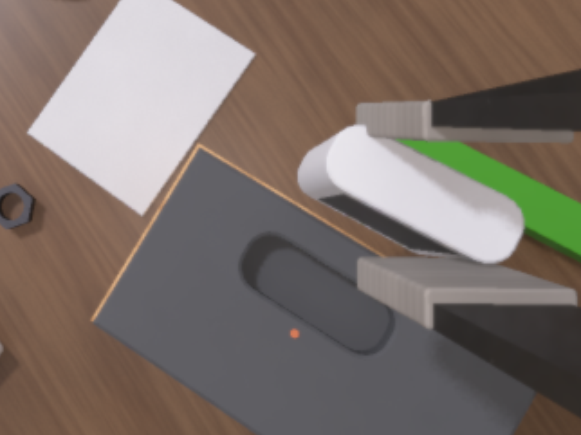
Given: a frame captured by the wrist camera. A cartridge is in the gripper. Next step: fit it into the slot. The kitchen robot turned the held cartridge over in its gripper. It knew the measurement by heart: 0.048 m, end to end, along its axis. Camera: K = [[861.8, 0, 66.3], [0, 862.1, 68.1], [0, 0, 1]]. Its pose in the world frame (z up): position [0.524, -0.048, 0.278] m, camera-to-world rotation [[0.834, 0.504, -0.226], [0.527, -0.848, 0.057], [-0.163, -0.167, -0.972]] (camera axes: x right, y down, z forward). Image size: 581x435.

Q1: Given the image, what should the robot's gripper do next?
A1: Twist the cartridge 3° clockwise, as seen from its back end. Move the cartridge 13.7 mm to the left and 22.6 mm toward the bottom of the picture. Then guide it straight in.
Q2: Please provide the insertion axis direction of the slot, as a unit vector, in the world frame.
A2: [0.00, 0.00, -1.00]
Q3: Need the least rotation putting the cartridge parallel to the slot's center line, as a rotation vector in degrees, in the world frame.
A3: [1, -1, 0]
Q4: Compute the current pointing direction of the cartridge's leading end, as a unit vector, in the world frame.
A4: [-0.01, -0.02, -1.00]
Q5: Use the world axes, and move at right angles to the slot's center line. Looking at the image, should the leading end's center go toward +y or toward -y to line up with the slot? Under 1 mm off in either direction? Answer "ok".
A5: -y
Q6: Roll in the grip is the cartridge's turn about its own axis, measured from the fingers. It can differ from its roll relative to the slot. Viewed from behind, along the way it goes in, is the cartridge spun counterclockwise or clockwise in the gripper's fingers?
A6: clockwise
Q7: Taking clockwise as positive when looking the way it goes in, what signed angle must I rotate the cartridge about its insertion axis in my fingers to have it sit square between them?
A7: -28°
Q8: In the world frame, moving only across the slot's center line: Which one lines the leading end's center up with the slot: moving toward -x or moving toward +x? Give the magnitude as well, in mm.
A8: 0.5 mm +x
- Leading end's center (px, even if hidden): (372, 199)
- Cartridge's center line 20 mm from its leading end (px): (390, 196)
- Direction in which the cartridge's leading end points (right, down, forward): [0.14, 0.17, 0.97]
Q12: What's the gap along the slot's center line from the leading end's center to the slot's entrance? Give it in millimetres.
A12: Can't tell exactly from nearly end-on: roughly 0 to 18 mm. A look from the side would settle it.
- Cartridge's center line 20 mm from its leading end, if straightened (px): (388, 197)
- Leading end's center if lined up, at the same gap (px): (318, 294)
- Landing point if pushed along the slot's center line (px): (371, 199)
